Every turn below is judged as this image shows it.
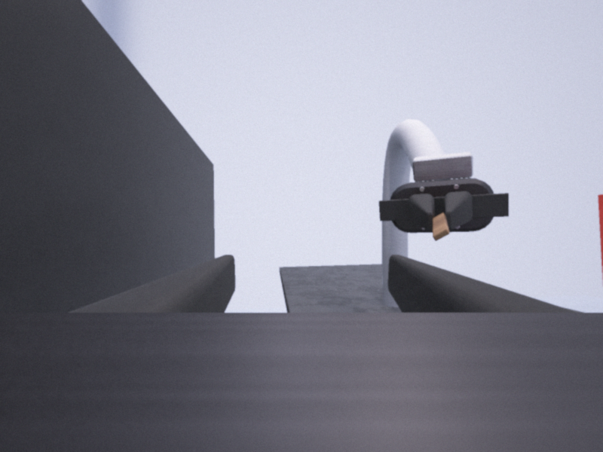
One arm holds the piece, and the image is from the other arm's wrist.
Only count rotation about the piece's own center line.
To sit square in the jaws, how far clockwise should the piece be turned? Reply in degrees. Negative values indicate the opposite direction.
29
